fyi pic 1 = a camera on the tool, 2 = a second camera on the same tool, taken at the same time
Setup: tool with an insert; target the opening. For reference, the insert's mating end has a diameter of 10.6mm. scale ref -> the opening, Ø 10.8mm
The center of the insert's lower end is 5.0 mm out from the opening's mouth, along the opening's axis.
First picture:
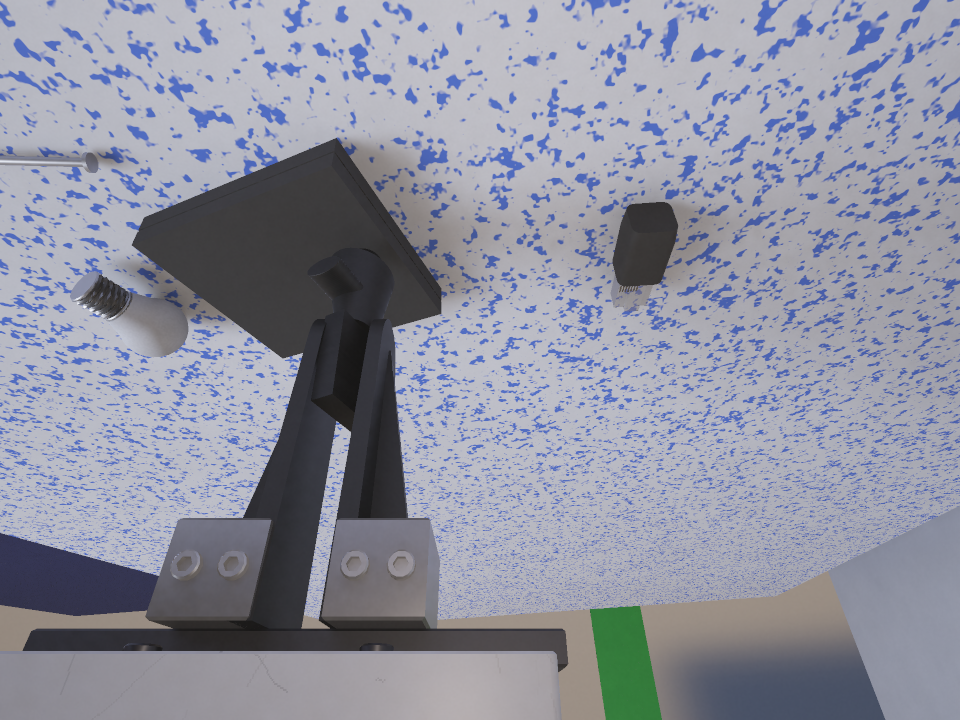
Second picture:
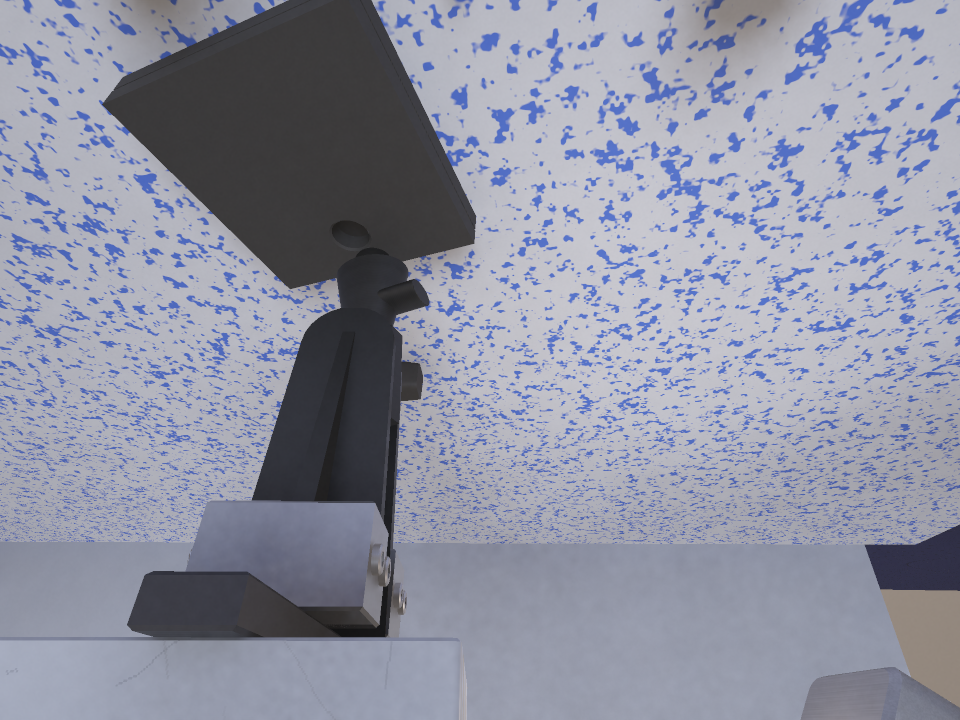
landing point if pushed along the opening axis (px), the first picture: (365, 249)
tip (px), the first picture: (364, 261)

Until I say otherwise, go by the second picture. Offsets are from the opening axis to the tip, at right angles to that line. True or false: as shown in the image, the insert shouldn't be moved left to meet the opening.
False

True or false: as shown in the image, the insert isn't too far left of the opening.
True
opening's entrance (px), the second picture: (350, 236)
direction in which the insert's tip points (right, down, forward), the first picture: [-0.06, -0.78, 0.62]
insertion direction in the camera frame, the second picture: [0.04, -0.84, 0.54]
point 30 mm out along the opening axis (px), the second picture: (329, 318)
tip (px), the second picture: (373, 259)
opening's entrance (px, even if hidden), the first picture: (355, 266)
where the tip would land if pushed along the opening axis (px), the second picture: (376, 247)

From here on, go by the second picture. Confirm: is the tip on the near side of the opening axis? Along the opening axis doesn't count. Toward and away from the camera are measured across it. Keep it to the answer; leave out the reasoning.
no

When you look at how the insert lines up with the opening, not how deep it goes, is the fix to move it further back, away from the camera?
No
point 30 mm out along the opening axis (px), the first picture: (346, 346)

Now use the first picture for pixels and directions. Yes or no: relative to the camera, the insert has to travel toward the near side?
No

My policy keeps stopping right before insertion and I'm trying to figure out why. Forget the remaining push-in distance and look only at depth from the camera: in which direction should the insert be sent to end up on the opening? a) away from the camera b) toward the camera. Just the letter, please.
a
